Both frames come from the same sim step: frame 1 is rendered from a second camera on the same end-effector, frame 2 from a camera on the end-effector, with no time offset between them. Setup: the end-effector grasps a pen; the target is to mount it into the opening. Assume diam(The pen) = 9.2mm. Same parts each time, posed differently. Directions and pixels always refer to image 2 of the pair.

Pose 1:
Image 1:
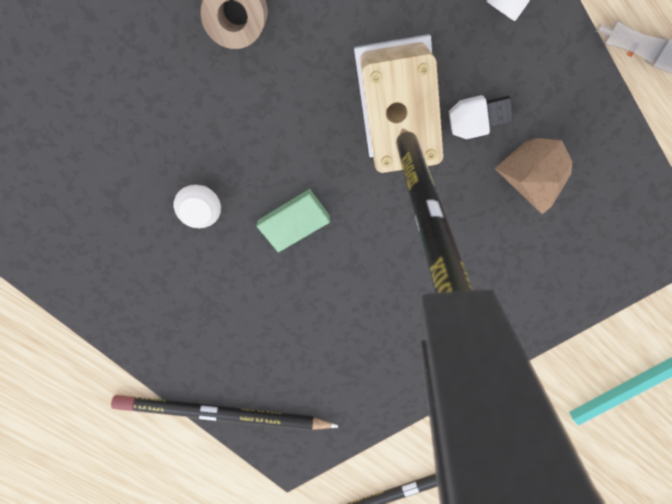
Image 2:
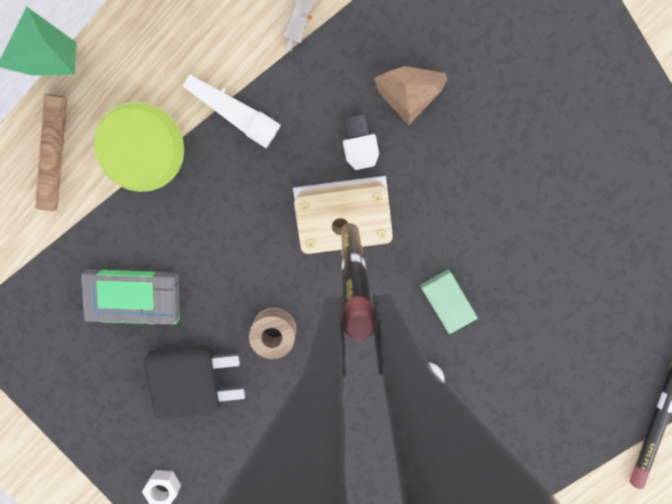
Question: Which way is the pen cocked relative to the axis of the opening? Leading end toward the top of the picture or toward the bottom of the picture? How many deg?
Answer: 0 degrees
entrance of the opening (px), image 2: (340, 226)
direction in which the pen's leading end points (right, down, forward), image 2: [0.00, -0.24, 0.97]
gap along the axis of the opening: 0.64 cm

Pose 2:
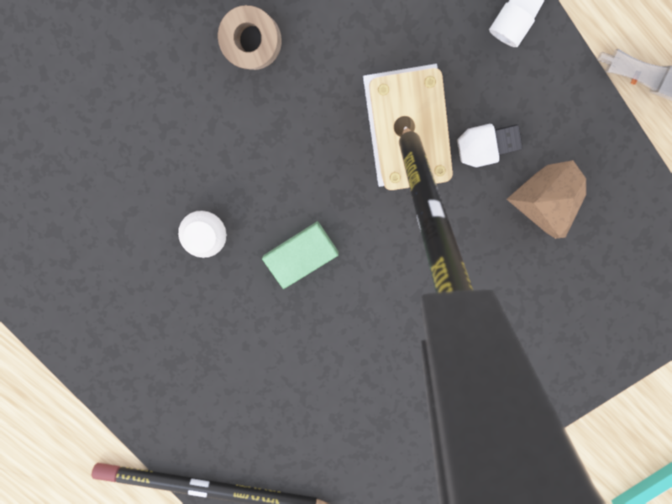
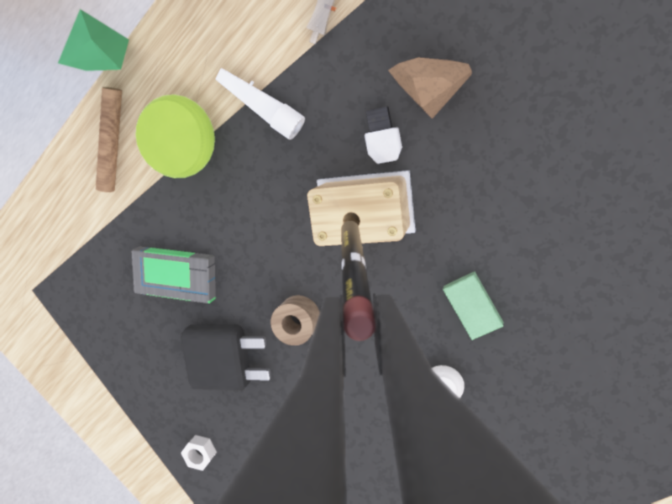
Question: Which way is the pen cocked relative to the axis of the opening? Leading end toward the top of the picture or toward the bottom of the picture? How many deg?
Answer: 1 degree down
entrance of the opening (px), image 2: (351, 220)
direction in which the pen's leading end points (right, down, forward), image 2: [0.00, -0.25, 0.97]
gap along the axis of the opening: 0.51 cm

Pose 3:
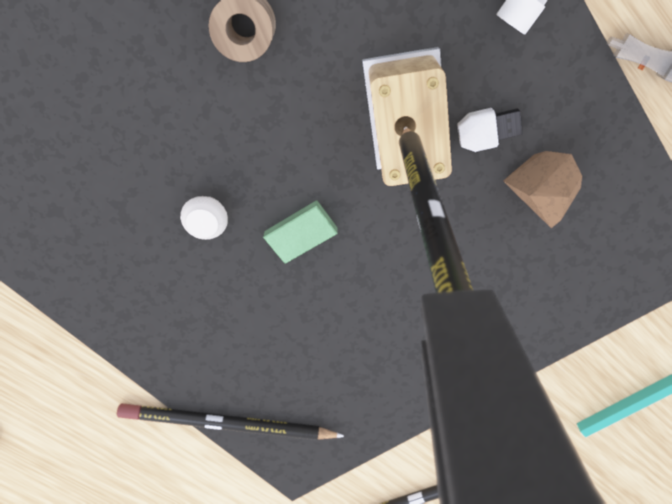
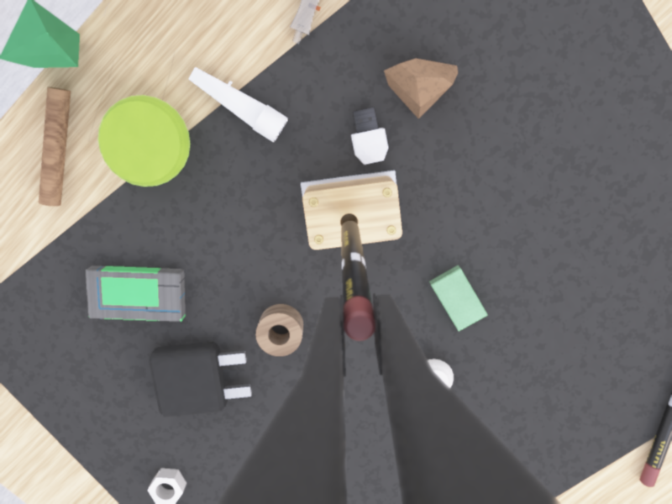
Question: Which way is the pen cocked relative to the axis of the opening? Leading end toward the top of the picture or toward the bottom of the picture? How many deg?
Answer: 0 degrees
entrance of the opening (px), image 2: (349, 222)
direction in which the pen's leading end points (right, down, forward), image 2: [0.00, -0.25, 0.97]
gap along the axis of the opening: 0.16 cm

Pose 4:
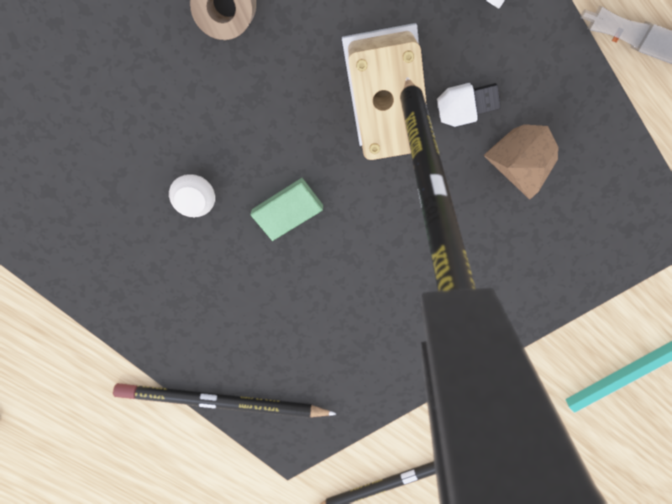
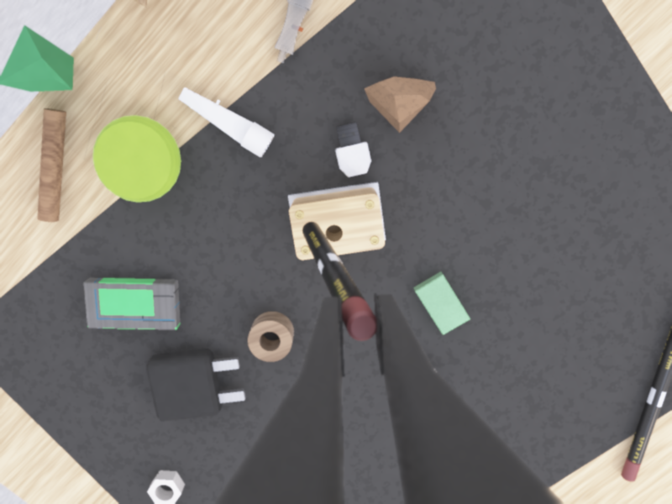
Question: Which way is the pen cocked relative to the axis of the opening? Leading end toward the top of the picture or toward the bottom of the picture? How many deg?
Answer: 0 degrees
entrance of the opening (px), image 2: (334, 233)
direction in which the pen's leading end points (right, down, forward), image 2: [-0.15, -0.25, 0.96]
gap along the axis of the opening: 1.57 cm

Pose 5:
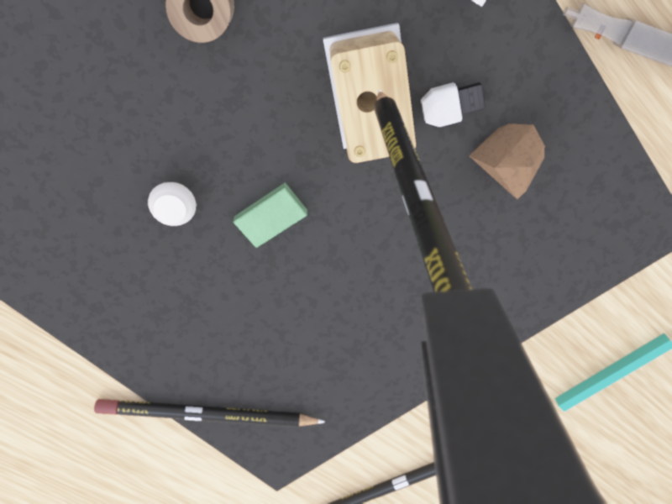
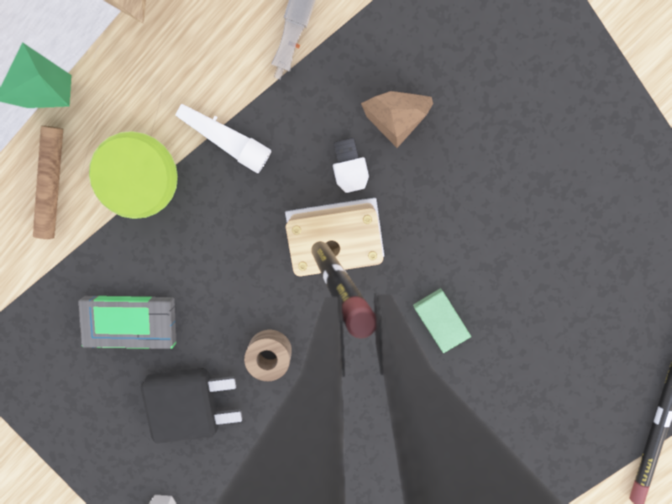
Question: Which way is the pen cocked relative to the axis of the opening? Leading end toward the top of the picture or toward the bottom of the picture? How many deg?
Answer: 3 degrees down
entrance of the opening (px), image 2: (331, 248)
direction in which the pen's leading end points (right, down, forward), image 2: [-0.12, -0.16, 0.98]
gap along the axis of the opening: 0.97 cm

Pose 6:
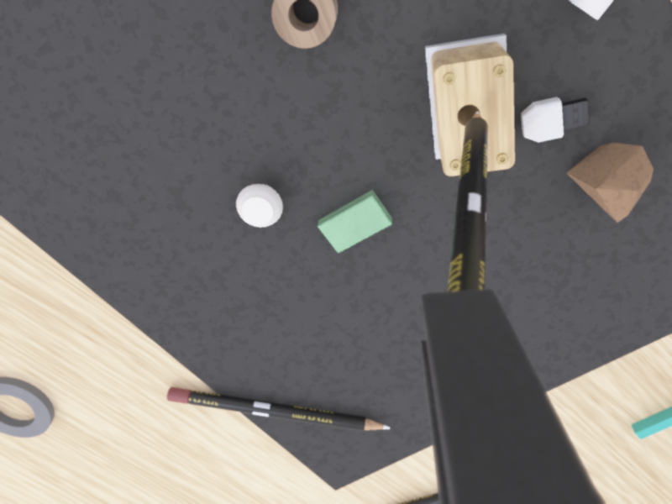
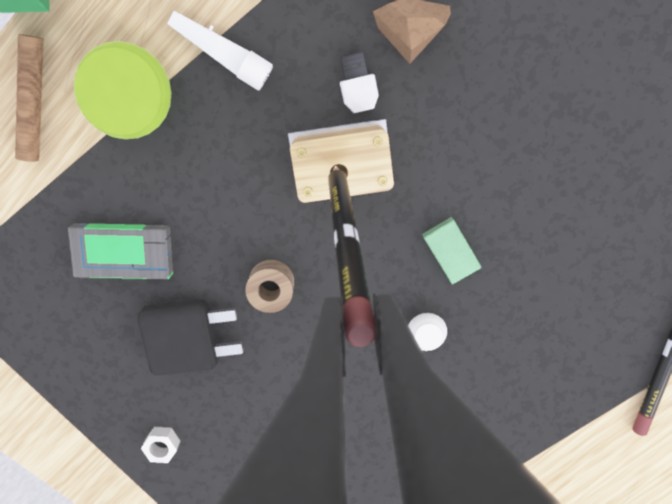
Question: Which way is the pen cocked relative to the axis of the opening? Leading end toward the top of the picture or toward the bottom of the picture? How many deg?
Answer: 9 degrees up
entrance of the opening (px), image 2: (338, 173)
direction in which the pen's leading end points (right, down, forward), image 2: [-0.05, -0.45, 0.89]
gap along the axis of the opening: 0.12 cm
